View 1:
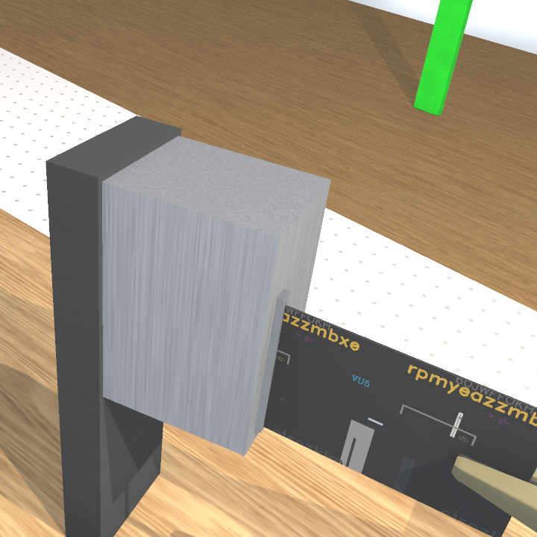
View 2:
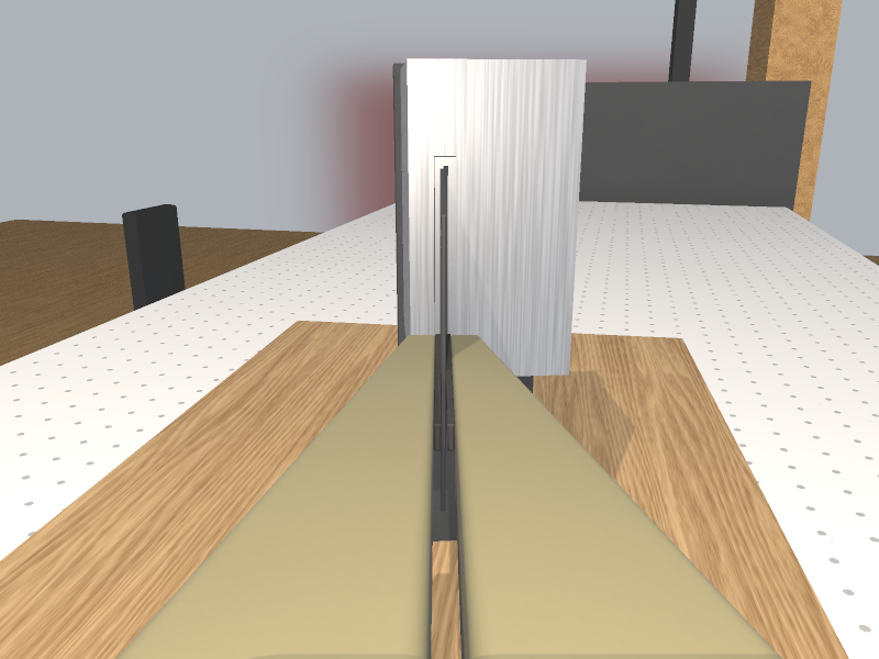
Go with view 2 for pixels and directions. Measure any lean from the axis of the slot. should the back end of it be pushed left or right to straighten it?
right
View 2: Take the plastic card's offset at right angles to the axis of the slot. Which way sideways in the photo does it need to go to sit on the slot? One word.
right
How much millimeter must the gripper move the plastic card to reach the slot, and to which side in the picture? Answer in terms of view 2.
1.1 mm to the right
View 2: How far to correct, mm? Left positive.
-1.1 mm
